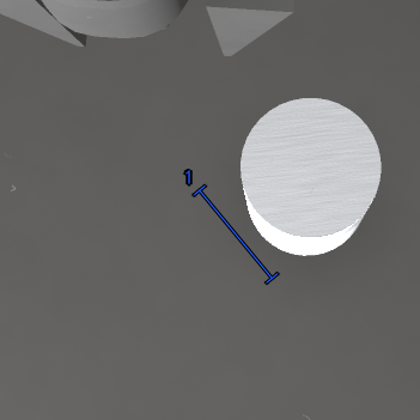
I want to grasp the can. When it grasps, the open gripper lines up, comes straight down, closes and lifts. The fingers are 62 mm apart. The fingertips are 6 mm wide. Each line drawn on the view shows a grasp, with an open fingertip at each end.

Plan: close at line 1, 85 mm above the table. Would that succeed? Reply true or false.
false
